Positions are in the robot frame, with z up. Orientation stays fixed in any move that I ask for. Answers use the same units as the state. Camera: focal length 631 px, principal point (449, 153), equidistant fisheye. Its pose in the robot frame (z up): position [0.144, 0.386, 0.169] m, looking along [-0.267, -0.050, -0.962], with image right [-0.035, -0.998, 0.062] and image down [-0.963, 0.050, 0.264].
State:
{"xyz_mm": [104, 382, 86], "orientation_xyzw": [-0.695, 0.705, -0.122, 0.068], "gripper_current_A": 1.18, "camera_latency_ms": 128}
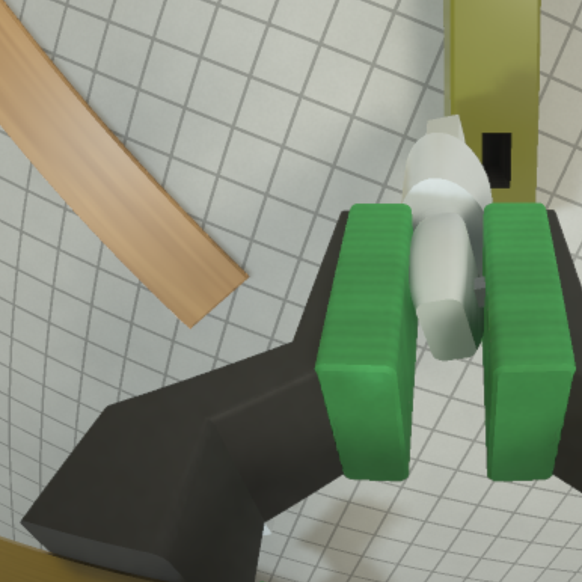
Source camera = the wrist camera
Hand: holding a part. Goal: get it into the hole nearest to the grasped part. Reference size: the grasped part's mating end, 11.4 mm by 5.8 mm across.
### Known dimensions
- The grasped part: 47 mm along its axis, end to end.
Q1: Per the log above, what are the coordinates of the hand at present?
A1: [104, 382, 86]
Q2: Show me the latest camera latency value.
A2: 128 ms
